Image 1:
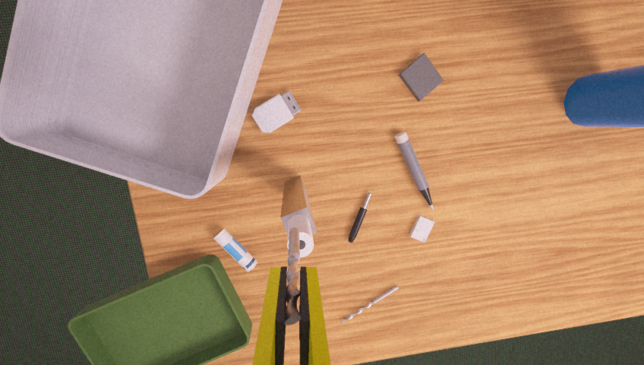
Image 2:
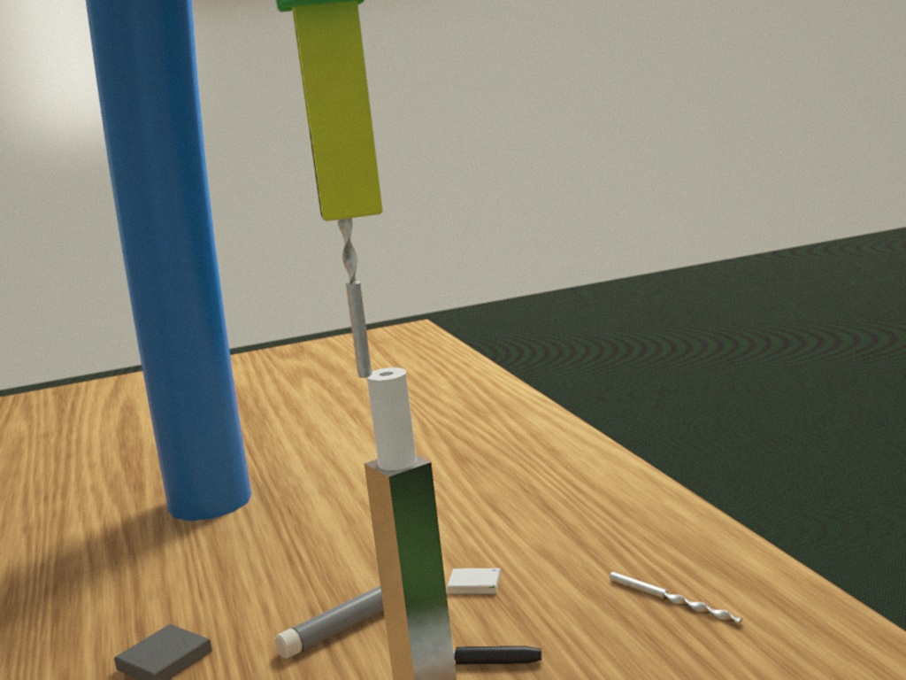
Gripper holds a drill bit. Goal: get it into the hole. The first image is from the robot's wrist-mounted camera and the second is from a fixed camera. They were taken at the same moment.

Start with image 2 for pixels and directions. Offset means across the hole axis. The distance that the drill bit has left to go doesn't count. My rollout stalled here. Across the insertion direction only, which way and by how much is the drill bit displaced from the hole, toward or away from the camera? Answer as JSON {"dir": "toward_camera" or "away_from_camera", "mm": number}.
{"dir": "toward_camera", "mm": 4.0}
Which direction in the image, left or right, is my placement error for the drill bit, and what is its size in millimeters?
Left, 7.2 mm
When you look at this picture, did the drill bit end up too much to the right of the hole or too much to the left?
left
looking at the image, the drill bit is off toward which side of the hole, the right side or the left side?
the left side
